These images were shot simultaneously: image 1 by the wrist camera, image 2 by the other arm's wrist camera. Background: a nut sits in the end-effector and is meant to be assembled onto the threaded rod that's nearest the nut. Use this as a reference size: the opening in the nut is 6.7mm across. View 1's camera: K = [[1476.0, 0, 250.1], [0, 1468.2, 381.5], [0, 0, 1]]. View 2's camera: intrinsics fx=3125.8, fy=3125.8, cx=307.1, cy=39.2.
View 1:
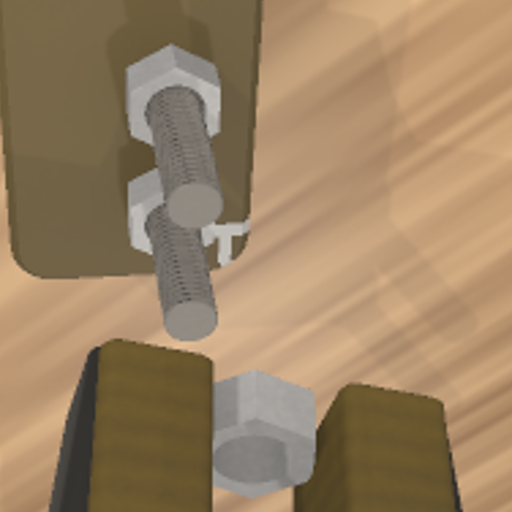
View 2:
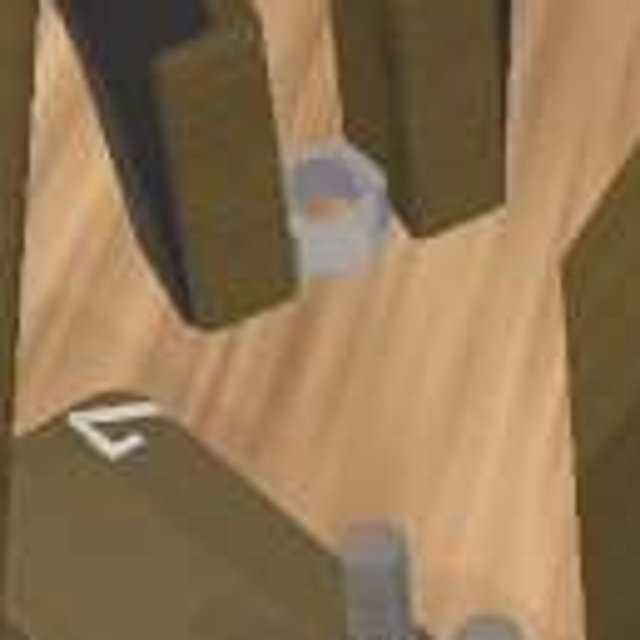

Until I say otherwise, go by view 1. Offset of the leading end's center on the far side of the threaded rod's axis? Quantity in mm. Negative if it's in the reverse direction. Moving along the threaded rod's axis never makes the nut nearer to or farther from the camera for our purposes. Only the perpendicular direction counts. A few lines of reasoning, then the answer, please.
View 1: leading end at (253, 408), threaded rod at (195, 207)
View 2: leading end at (326, 228), threaded rod at (373, 541)
Let g be the gap along the axis, d the offset away from view 1's camera, and s the offset to the right in view 1
s ≈ 1.3 mm
In view 1 it looks 17.0 mm out along the axis: 0.6 g + 0.8 d - 0.01 s = 17.0
In view 2 it looks 25.7 mm out along the axis: 0.71 g - 0.48 d + 0.52 s = 25.7
Solving: g = 32.9 mm, d = -3.4 mm
Final answer: -3.4
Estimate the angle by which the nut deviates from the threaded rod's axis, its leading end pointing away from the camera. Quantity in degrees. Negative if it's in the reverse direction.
-7
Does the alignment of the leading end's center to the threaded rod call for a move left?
Yes
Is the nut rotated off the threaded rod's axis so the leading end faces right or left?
Right
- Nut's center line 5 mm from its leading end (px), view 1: (253, 458)
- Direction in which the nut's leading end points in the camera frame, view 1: [-0.01, -0.79, 0.62]
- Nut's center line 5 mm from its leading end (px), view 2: (321, 189)
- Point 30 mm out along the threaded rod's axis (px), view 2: (351, 279)
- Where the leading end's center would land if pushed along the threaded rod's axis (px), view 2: (351, 516)
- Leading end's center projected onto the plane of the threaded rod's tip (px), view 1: (202, 175)
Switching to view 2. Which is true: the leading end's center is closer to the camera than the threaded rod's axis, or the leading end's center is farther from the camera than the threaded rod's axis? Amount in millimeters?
3.4 mm farther
